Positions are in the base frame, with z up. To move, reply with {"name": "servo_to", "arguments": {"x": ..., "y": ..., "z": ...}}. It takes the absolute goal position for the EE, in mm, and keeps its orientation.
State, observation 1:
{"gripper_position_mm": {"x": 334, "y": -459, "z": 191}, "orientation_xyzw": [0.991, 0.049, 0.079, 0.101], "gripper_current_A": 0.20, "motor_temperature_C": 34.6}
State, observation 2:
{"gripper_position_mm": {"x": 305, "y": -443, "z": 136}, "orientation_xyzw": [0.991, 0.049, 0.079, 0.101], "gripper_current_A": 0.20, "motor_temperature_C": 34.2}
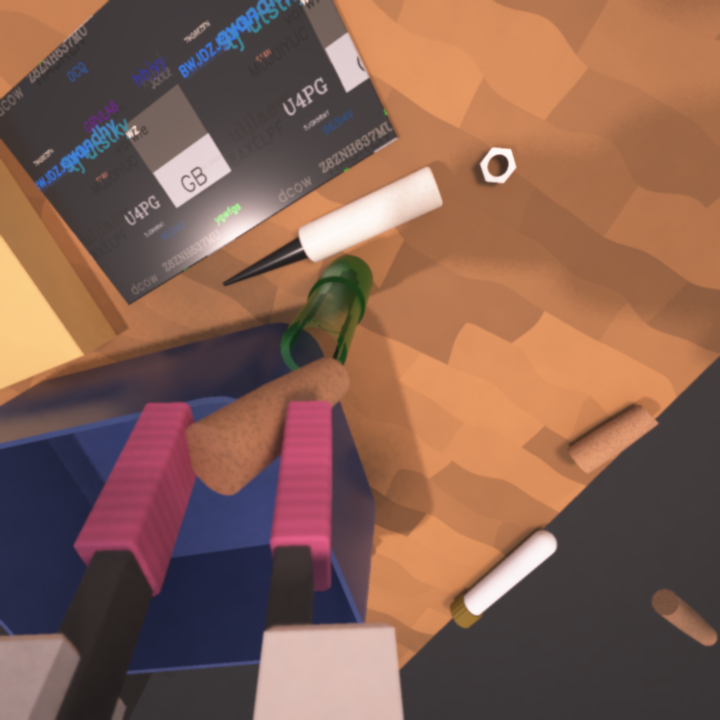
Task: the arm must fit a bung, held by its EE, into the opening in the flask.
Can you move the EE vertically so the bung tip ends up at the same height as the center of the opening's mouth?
{"name": "servo_to", "arguments": {"x": 305, "y": -443, "z": 119}}
